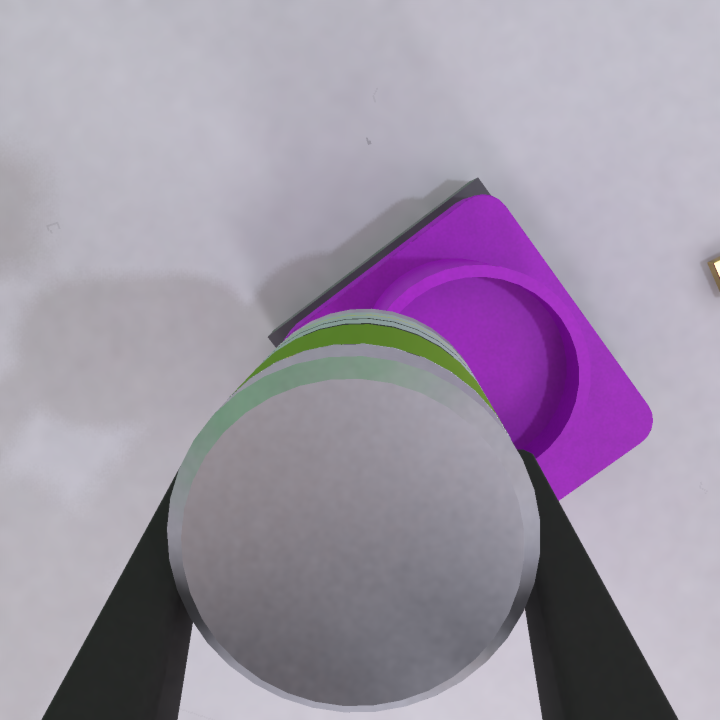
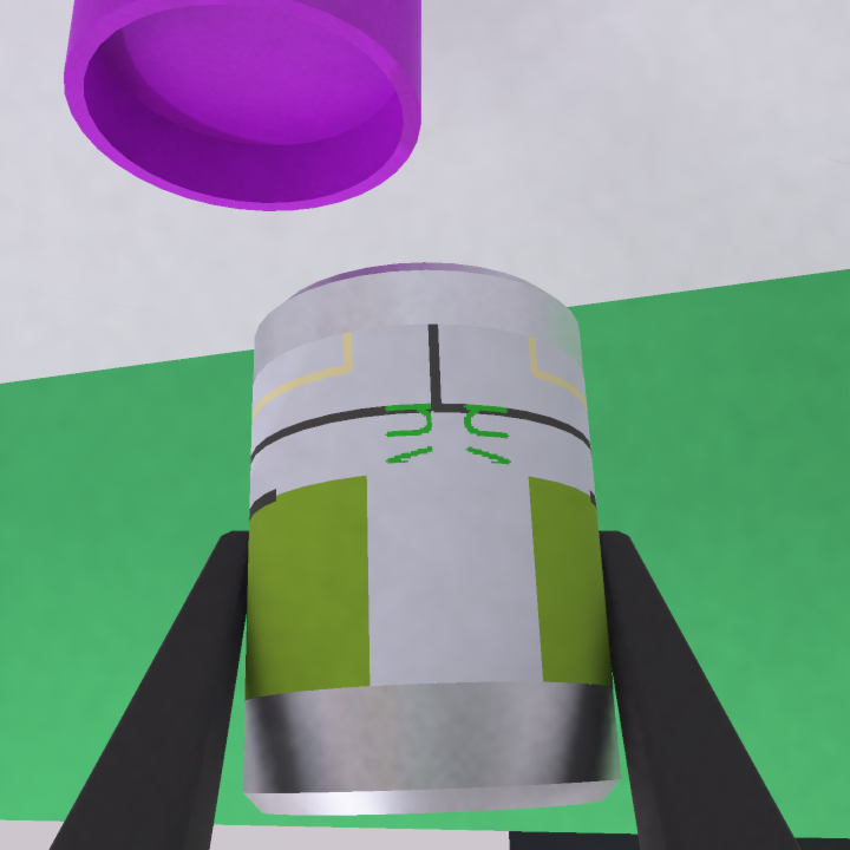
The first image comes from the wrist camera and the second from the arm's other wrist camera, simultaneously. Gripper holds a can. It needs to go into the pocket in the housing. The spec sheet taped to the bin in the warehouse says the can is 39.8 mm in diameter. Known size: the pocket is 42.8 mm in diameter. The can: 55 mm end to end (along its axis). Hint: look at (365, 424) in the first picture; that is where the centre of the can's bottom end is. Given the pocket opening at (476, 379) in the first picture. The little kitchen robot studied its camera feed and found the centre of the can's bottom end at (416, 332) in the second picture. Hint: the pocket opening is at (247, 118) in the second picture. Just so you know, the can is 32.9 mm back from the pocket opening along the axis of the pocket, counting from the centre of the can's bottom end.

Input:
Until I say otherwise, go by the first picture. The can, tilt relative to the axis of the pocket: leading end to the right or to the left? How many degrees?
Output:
2.0° right
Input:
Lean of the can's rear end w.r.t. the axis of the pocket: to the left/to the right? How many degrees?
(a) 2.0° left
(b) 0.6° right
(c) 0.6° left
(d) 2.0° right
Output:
a
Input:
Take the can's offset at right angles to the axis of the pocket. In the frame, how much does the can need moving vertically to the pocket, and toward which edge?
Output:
1.8 mm, toward the top edge
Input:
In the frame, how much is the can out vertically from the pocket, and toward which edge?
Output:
1.8 mm, toward the bottom edge
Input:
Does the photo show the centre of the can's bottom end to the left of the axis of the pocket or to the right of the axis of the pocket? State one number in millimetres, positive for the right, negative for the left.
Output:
-23.3
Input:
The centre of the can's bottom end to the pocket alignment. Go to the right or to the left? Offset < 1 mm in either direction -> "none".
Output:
right
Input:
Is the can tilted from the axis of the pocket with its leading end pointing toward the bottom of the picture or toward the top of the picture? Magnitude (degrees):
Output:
0.2° up
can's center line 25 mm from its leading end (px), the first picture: (361, 466)
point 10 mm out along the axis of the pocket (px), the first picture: (483, 388)
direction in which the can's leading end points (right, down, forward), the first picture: [0.03, -0.16, 0.99]
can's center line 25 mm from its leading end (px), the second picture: (423, 529)
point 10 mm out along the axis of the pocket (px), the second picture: (243, 181)
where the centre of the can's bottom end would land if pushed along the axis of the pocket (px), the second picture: (417, 110)
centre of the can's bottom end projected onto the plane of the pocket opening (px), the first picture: (364, 388)
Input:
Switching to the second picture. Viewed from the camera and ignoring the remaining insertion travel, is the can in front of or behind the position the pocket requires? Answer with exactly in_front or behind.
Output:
in_front
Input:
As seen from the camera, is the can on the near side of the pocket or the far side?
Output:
near
